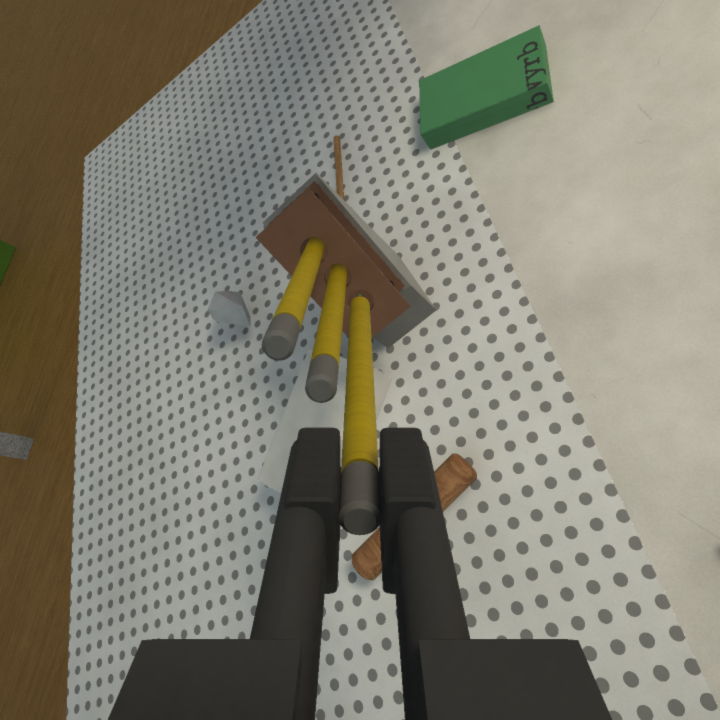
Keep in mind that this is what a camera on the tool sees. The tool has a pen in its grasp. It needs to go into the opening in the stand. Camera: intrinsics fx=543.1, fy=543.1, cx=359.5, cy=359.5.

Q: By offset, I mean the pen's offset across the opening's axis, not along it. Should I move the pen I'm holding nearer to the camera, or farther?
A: I should move it farther.

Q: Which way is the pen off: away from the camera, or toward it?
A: toward
